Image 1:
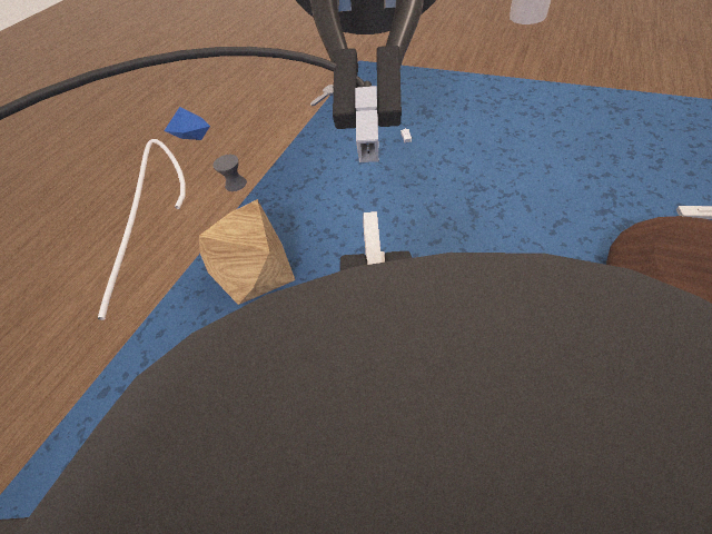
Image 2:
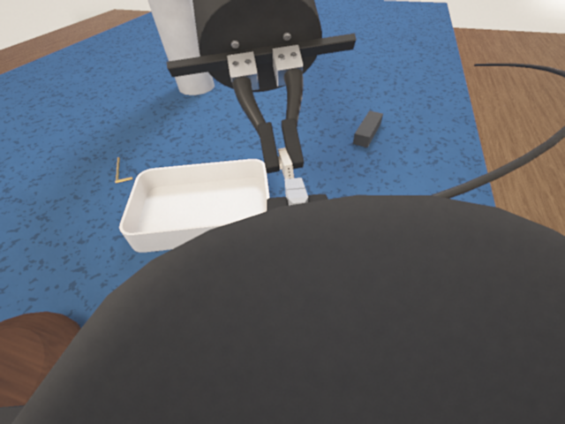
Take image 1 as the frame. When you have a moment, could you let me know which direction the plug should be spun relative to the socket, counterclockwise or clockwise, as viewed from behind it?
Counterclockwise
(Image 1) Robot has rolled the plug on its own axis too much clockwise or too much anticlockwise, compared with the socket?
clockwise
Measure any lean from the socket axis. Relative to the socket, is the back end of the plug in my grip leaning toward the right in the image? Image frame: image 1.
Yes
